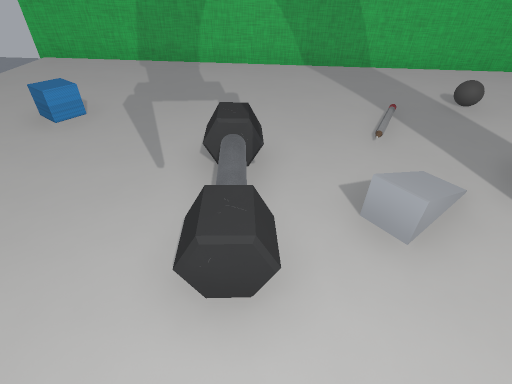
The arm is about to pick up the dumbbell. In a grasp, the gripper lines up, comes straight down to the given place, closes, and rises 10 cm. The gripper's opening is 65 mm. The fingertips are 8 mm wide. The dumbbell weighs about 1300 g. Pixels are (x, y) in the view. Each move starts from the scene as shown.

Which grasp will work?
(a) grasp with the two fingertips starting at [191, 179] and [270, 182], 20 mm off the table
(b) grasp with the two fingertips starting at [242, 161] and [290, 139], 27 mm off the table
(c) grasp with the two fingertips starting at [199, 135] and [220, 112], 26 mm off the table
(a)
